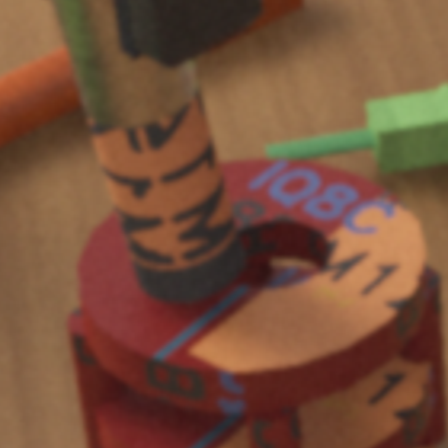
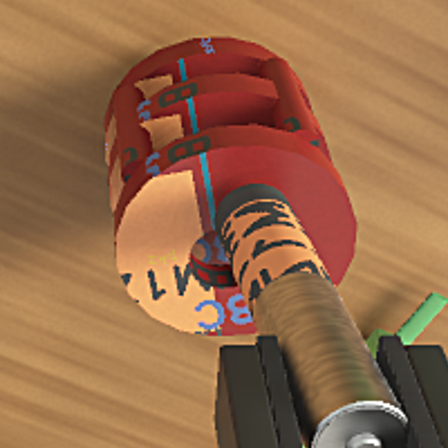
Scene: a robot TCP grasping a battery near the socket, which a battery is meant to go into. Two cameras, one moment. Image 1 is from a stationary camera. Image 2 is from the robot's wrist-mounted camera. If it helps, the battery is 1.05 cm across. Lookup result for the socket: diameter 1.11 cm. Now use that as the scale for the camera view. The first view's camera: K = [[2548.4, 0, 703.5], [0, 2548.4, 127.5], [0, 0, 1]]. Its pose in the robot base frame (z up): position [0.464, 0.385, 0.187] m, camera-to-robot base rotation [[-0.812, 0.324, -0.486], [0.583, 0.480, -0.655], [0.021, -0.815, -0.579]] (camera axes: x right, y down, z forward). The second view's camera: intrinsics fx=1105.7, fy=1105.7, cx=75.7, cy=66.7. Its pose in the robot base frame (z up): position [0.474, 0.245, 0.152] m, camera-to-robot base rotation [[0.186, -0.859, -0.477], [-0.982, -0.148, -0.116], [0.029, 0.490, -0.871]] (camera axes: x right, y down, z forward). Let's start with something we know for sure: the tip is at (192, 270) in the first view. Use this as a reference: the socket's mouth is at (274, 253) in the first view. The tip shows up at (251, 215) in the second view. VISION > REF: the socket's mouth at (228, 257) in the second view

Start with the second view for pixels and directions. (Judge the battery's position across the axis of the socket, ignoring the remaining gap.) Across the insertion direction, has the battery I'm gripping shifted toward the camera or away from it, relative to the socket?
It has shifted toward the camera.
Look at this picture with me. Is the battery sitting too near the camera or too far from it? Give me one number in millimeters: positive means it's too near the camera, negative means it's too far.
+7 mm
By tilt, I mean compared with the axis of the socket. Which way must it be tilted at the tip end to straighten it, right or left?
right
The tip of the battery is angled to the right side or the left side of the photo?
It is angled to the left side.
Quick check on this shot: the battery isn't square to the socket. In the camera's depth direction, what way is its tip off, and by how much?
Away from the camera, 4°
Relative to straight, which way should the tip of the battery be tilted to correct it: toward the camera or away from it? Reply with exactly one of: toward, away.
toward
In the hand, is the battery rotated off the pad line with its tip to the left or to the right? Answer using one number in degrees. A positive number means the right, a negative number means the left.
-6
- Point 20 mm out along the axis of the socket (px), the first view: (258, 86)
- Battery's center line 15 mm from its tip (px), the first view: (156, 147)
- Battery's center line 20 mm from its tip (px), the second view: (293, 303)
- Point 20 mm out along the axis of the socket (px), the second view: (252, 360)
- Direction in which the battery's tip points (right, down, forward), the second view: [-0.10, -0.40, 0.91]
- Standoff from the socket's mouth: 1 mm
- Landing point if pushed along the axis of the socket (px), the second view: (250, 211)
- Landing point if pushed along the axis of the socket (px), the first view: (193, 278)
